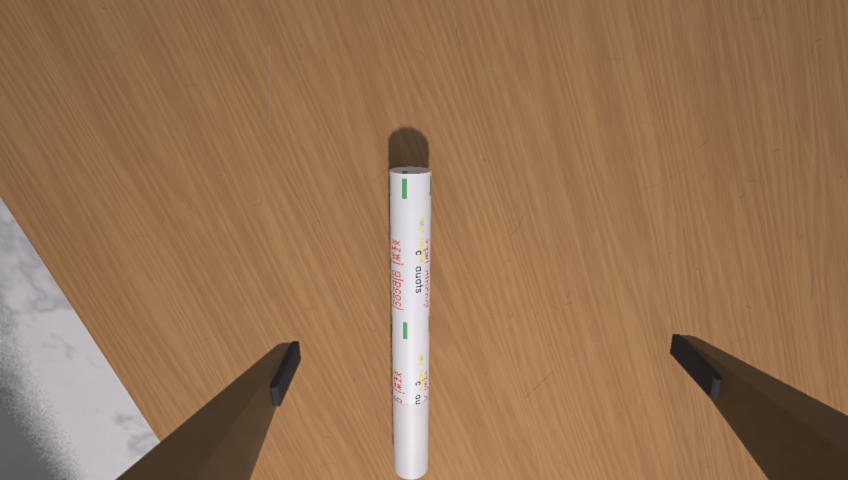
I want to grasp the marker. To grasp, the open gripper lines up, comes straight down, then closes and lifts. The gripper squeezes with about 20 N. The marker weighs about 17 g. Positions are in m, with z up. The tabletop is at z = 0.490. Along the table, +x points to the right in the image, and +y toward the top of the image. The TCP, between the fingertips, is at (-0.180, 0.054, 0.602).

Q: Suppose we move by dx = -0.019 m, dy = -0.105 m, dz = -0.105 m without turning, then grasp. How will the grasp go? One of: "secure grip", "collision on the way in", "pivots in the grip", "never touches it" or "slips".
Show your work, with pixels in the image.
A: Open fingertips: (333, 430) and (485, 428)
Their height above the table: 0.008 m
Way in: clear.
The fingers overlap it by 0.009 m from their tips.
Width at the pads: 0.015 m
Once gripped, the pads press on it head-on.
Weight: about 17 g
Center of mass: (410, 334), 0.049 m horizontally from the middle of where it's gripped
The pads can hold that.
Answer: secure grip

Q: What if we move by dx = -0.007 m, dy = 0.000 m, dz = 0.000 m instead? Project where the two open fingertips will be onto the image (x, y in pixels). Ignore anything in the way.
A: (264, 349) and (633, 343)

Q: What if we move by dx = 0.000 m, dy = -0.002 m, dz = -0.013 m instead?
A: (315, 327) and (640, 321)

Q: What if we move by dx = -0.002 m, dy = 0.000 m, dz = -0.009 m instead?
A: (301, 326) and (638, 319)

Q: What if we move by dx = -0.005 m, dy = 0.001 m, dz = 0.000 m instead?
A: (275, 345) and (646, 339)

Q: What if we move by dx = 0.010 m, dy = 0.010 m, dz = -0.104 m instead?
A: (389, 186) and (571, 182)
